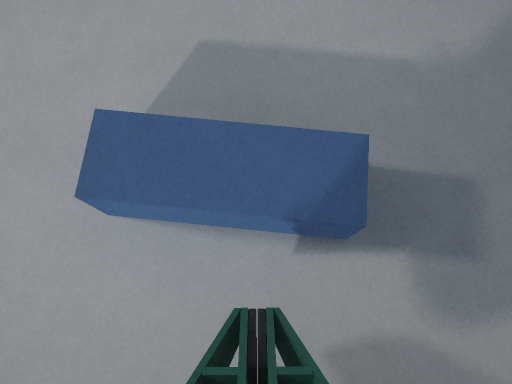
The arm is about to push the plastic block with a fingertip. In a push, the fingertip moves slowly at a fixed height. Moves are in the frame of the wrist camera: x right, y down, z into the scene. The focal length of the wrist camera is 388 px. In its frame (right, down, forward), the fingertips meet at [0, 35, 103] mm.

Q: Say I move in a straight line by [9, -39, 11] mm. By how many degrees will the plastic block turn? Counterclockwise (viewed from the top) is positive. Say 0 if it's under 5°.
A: 21

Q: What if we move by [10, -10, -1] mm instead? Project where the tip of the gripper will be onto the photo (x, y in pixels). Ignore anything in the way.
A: [296, 285]
